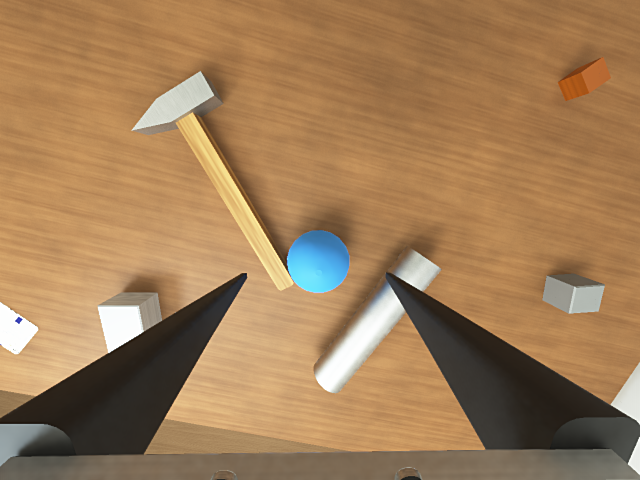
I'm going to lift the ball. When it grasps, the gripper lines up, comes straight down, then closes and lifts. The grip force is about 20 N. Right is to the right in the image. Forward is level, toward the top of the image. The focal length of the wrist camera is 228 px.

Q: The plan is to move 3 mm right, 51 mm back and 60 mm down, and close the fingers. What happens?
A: The fingers miss it, and close on air.

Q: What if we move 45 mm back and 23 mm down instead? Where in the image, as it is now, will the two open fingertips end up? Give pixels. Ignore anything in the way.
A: [259, 314] and [374, 313]

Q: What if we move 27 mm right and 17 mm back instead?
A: [285, 296] and [420, 296]

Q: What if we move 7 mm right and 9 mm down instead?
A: [260, 270] and [391, 270]

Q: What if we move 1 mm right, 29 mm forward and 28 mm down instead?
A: [255, 227] and [378, 227]
